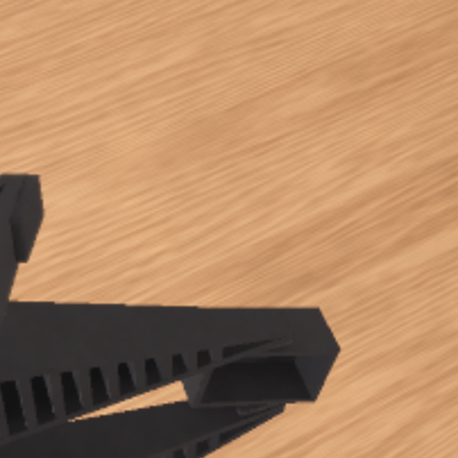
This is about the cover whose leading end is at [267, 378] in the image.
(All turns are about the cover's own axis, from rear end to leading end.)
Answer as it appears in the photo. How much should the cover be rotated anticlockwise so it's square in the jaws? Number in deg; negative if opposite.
17

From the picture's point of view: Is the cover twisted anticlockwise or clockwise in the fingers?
Clockwise

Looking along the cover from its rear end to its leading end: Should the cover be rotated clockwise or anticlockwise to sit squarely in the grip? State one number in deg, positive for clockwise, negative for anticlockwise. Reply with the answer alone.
17

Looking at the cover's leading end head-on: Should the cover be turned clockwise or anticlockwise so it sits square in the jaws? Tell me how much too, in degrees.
Anticlockwise, 17 degrees
